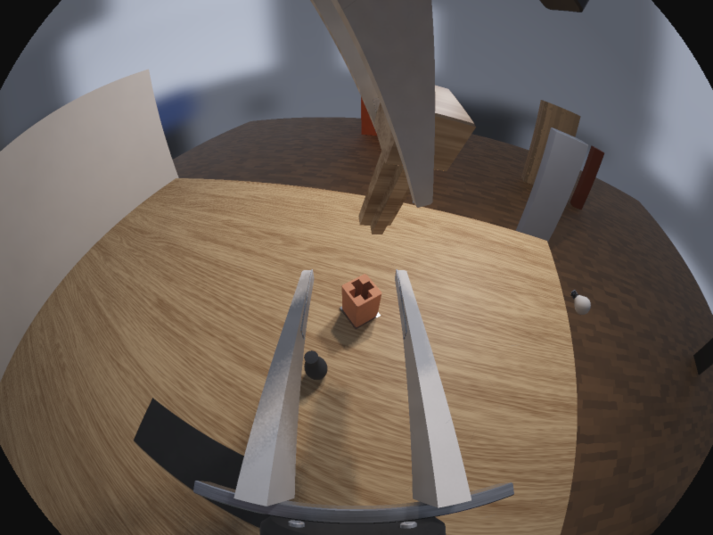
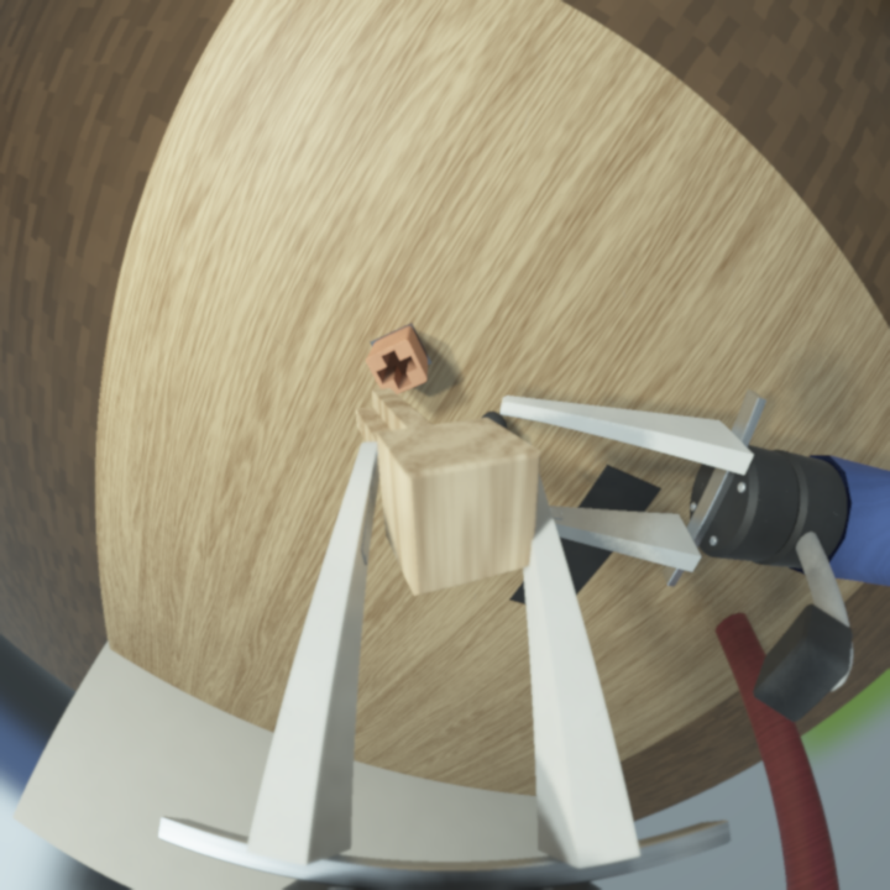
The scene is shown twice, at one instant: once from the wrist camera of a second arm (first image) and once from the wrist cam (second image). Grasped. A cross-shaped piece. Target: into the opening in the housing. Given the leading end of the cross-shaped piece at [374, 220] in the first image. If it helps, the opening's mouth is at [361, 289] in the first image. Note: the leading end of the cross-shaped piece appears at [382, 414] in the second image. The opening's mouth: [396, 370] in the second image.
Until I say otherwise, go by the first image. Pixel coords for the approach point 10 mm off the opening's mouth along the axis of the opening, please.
[362, 283]

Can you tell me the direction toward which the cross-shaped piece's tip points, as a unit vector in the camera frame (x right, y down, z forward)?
[-0.19, 0.38, 0.90]

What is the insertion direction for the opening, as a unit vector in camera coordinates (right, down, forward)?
[-0.03, 0.65, 0.76]

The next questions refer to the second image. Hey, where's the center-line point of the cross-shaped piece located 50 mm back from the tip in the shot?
[413, 451]

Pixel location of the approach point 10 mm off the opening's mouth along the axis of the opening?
[395, 374]

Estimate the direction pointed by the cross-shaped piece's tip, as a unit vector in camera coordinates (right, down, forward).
[-0.35, -0.30, 0.89]

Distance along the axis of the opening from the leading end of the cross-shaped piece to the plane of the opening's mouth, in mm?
87.9 mm

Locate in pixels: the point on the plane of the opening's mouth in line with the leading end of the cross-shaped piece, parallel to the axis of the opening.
[396, 361]

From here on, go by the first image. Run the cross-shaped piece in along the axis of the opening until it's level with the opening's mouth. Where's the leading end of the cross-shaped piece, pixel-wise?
[367, 288]

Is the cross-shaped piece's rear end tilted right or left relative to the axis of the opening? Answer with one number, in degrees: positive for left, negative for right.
-11

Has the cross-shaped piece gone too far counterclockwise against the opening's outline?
No

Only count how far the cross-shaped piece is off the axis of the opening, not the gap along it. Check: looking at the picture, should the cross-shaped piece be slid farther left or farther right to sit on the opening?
Farther left

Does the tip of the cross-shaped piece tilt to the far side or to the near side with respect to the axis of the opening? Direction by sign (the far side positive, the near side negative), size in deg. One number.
16

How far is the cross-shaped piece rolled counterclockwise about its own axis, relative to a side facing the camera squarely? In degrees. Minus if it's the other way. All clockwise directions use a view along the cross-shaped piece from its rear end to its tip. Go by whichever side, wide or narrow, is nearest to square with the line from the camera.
29

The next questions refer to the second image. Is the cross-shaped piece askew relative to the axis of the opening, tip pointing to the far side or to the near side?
Far side

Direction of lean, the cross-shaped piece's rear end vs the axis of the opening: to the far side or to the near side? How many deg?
Near side, 12°
